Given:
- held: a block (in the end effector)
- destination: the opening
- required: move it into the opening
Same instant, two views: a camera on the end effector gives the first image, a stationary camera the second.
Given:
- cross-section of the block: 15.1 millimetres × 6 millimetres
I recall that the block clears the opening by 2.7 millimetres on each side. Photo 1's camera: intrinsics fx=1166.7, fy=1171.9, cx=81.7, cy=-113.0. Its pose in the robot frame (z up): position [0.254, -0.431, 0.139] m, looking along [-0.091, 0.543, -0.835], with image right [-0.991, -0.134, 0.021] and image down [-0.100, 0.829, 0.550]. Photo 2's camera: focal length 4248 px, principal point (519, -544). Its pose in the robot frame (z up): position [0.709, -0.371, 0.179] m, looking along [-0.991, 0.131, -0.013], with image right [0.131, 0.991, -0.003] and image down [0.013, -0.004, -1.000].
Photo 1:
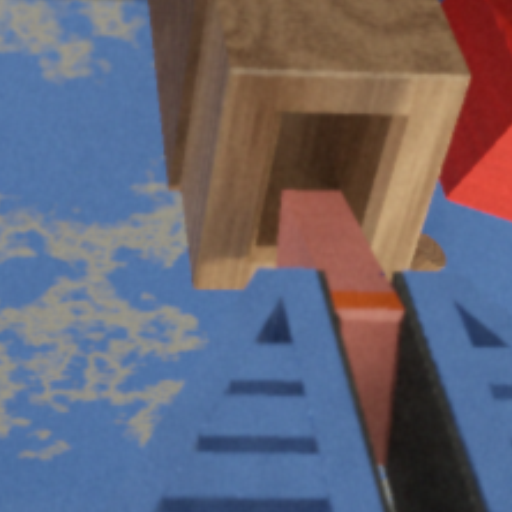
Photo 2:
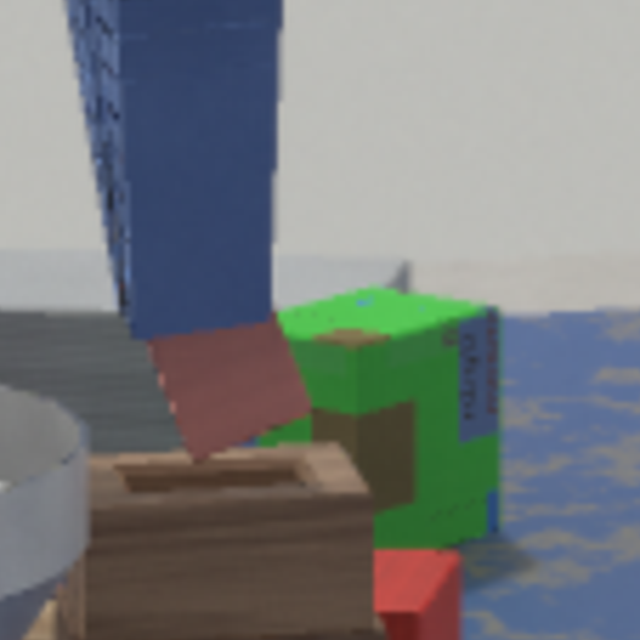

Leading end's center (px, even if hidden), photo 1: (303, 255)
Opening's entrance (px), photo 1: (323, 192)
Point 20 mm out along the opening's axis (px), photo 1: (365, 361)
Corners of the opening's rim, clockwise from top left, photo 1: (284, 119), (395, 123), (357, 257), (256, 255)
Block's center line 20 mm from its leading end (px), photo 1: (355, 377)
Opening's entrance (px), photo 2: (216, 473)
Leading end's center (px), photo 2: (251, 433)
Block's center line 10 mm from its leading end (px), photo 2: (221, 354)
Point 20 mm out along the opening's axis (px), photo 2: (215, 303)
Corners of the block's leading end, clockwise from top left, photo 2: (193, 452), (303, 404), (309, 414), (198, 462)
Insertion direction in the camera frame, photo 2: [0.00, 1.00, 0.01]
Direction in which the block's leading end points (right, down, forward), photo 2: [0.35, 0.93, 0.08]
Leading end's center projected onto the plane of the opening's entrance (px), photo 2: (251, 477)
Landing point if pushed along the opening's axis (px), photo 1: (295, 216)
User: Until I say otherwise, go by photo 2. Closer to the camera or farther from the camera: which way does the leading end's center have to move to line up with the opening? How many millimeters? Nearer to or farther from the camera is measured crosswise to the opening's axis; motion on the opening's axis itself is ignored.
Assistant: Farther, 2 mm
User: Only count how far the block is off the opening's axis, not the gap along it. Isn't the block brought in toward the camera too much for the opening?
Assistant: Yes
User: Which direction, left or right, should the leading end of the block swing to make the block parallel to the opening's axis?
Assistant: Left
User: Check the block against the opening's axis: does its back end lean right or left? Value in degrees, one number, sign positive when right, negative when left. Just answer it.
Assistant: -20
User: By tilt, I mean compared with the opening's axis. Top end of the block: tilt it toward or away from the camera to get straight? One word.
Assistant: away
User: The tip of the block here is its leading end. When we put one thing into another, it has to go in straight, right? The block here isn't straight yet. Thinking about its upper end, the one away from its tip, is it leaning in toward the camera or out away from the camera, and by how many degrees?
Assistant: In toward the camera, 3 degrees.
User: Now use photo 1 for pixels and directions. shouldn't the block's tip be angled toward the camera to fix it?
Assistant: yes
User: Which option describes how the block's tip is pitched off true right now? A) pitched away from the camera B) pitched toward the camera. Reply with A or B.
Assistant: A
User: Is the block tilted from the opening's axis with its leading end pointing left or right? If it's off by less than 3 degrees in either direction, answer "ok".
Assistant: Left
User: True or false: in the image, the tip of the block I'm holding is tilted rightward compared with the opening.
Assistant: False
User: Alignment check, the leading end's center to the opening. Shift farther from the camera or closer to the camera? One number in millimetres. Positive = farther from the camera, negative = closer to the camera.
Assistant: -3
